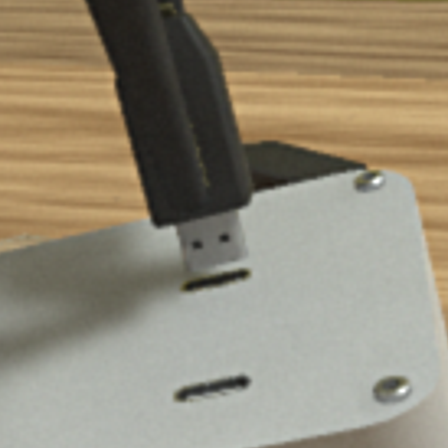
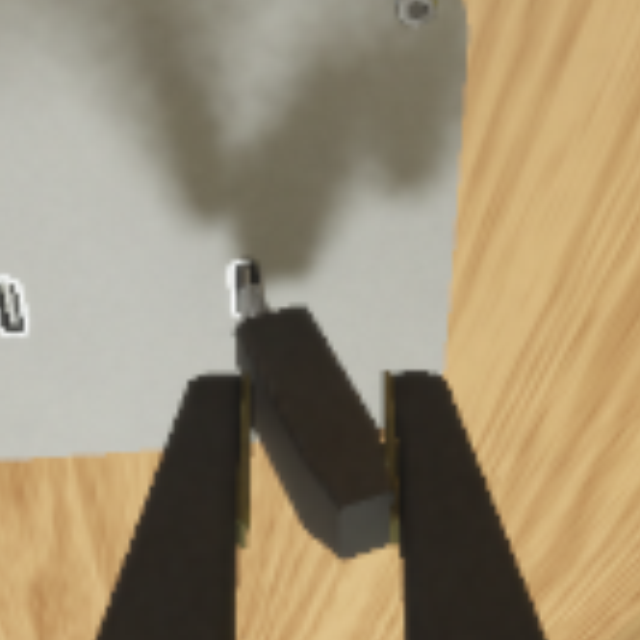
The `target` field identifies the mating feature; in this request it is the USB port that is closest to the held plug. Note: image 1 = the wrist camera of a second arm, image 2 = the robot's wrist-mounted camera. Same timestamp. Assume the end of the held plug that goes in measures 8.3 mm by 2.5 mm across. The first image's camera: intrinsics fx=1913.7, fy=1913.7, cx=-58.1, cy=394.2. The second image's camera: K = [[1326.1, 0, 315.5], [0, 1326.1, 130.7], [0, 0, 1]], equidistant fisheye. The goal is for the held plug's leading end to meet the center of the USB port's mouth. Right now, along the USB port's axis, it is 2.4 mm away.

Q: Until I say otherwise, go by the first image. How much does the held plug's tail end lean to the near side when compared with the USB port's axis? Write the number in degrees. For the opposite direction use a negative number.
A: -16
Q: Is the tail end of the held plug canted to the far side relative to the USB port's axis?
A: Yes
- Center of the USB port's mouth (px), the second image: [247, 289]
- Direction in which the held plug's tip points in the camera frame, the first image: [0.28, 0.93, 0.23]
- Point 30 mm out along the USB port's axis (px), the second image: [271, 507]
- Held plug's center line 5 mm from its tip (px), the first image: [208, 227]
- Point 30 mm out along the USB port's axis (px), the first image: [155, 73]
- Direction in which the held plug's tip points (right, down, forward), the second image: [-0.38, -0.54, 0.75]
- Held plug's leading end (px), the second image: [249, 310]
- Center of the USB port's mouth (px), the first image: [215, 280]
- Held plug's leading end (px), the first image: [218, 263]
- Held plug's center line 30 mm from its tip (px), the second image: [358, 512]
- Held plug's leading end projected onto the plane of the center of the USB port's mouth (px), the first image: [222, 279]
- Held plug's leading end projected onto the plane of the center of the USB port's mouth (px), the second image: [247, 295]
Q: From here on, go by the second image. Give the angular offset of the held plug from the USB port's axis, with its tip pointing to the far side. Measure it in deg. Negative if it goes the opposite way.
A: 1
